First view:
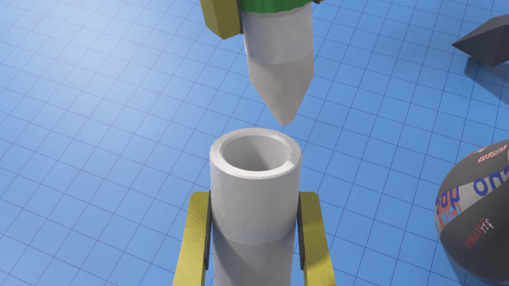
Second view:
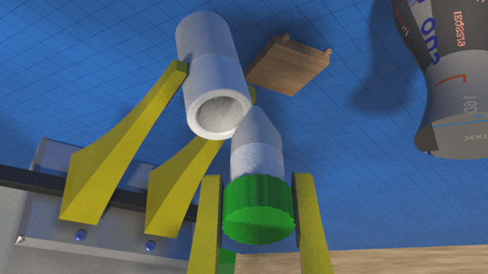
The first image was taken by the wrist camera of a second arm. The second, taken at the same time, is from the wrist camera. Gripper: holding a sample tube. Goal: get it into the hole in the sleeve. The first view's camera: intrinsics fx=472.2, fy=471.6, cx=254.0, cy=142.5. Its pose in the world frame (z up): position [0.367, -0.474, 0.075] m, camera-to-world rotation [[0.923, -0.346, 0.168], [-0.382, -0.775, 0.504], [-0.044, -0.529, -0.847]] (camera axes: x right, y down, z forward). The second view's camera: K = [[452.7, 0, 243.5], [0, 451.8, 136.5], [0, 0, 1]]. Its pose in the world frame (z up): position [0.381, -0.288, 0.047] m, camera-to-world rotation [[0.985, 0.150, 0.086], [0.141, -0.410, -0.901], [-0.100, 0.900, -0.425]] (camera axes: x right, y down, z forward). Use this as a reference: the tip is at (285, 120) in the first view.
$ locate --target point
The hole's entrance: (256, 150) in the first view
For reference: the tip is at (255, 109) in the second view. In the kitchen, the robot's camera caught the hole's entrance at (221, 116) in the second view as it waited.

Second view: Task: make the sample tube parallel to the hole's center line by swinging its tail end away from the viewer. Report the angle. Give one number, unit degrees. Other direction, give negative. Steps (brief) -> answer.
Tip at (255, 109)
30 mm back along its center line: (257, 186)
If it were straight, that would be at (277, 181)
The difference has a component of 1.1 px away from the viewer
At about 2.3 px/mm, that's 1.1 / 2.3 = 0.5 mm
Its tail end leans asin(0.5 / 30) = 1° that way, so its tip points toward the viewer
Answer: -1
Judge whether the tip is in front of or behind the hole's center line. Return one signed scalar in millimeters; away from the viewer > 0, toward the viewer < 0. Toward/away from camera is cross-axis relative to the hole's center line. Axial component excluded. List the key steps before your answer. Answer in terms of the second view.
The second view: tip at (255, 109), hole at (221, 116)
The first view: tip at (285, 120), hole at (256, 150)
Let g be the gap along the axis, d the offset away from the second view's camera, and s the offset to the right in the second view
s ≈ 11.2 mm
In the second view it looks 0.3 mm out along the axis: 0.67 g + 0.74 d - 0.04 s = 0.3
In the first view it looks 7.6 mm out along the axis: 0.84 g - 0.41 d + 0.36 s = 7.6
Solving: g = 3.3 mm, d = -2.0 mm
Answer: -2.0
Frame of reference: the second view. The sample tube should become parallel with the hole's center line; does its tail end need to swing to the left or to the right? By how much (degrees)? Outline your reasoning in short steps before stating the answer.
Tip at (255, 109)
30 mm back along its center line: (257, 186)
If it were straight, that would be at (277, 181)
The difference has a component of 21.0 px to the left
At about 3.7 px/mm, that's 21.0 / 3.7 = 5.7 mm
Its tail end leans asin(5.7 / 30) = 11° that way, so its tip points to the right
Answer: 11 degrees right
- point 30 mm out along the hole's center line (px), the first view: (259, 26)
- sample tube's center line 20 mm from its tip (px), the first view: (279, 49)
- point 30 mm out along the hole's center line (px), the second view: (237, 187)
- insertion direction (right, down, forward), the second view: [-0.18, -0.69, 0.70]
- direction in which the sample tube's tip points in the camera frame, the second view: [0.00, -0.73, 0.68]
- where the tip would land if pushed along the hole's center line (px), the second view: (253, 103)
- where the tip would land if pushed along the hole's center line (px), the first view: (285, 132)
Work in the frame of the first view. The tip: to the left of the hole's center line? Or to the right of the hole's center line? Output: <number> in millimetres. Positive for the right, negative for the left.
6.9
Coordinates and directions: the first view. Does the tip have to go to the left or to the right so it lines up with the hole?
left
